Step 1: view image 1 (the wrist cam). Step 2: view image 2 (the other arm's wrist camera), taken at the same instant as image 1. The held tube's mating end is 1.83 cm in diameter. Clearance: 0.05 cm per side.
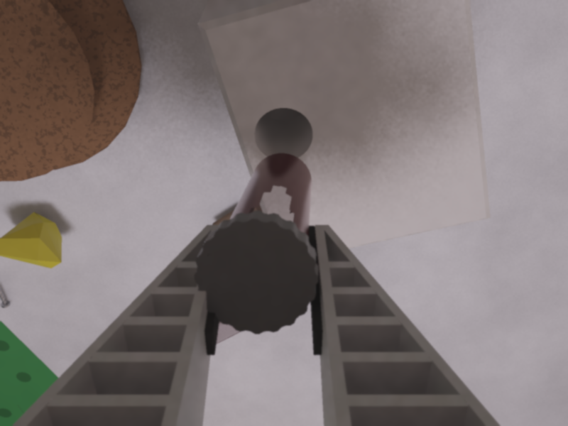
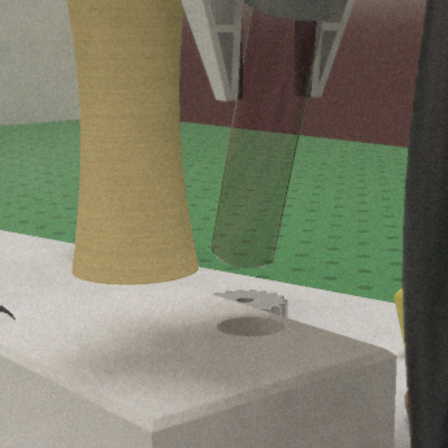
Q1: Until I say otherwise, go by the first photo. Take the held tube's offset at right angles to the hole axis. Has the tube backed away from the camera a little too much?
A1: Yes
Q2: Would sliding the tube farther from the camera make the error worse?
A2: Yes
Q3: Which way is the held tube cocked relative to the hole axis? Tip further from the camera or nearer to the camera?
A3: Further
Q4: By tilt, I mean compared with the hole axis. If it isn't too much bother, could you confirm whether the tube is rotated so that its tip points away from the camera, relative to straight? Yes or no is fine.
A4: Yes
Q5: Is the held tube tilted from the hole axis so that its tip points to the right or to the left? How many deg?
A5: 4 degrees right
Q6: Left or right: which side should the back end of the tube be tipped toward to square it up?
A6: Right
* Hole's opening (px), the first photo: (283, 135)
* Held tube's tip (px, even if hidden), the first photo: (282, 181)
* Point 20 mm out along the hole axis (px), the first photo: (283, 163)
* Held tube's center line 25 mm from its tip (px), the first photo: (276, 203)
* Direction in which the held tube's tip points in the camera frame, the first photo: [0.06, -0.29, 0.96]
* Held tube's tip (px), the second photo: (242, 254)
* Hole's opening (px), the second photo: (250, 326)
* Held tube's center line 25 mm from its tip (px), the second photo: (257, 174)
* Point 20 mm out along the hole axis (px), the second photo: (250, 257)
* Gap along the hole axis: 19.5 mm
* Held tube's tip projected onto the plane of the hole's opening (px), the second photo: (242, 320)
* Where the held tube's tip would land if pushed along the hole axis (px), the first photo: (282, 152)
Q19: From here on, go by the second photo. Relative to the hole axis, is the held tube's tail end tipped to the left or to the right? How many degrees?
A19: 10 degrees right
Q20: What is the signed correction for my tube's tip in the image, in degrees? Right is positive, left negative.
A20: 10°
